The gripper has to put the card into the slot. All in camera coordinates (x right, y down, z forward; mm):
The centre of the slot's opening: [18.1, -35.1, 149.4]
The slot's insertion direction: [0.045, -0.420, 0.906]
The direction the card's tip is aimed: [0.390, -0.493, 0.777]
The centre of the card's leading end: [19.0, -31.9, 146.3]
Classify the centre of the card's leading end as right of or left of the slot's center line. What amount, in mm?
Right, 1 mm
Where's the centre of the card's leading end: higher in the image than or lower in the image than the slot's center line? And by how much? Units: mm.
Lower, 2 mm
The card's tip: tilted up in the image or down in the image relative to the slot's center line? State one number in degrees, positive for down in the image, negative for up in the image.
-7
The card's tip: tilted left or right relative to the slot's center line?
Right
